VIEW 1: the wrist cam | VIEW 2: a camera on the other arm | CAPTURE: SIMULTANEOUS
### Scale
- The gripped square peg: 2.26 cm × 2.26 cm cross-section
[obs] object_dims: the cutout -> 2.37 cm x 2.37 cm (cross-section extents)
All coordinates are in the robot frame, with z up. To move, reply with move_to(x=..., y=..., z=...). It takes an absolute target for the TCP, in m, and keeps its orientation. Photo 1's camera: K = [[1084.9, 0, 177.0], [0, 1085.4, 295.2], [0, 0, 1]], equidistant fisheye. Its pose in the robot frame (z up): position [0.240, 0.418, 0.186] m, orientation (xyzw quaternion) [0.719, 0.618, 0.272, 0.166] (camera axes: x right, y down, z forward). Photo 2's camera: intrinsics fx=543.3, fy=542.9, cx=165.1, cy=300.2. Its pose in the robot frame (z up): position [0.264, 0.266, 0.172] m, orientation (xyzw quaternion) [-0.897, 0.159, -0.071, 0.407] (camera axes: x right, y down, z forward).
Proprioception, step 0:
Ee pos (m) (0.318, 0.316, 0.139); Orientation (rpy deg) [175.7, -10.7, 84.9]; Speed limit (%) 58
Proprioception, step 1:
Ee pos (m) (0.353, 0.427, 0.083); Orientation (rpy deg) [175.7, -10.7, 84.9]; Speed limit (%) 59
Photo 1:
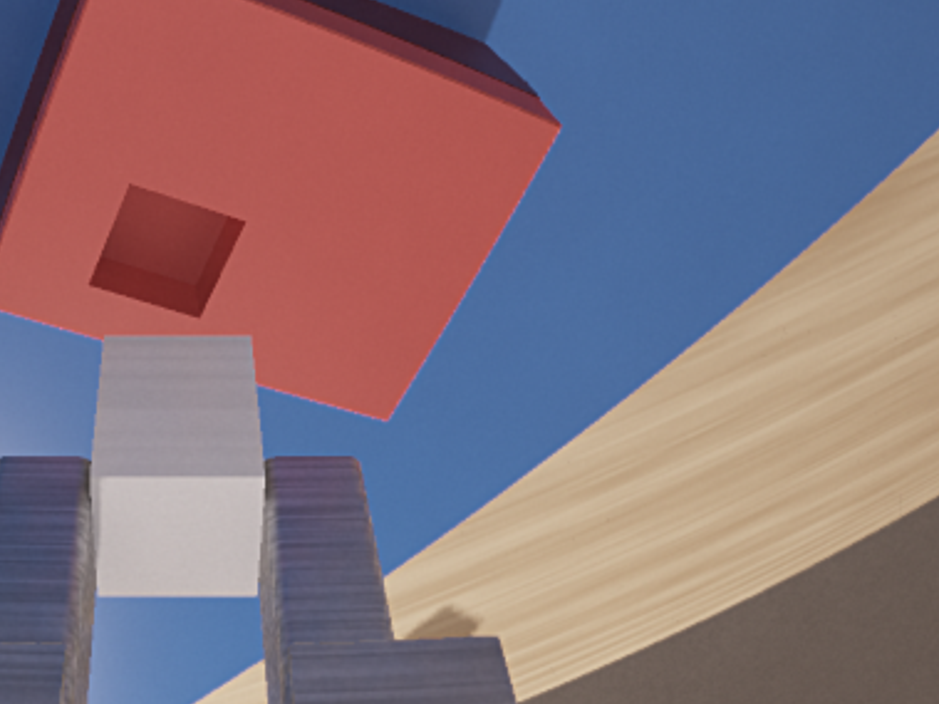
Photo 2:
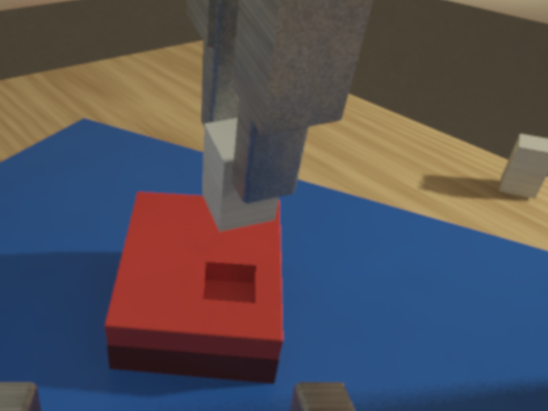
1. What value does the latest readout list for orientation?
[175.7, -10.7, 84.9]

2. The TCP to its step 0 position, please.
move_to(x=0.318, y=0.316, z=0.139)

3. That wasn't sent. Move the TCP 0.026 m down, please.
move_to(x=0.353, y=0.427, z=0.057)
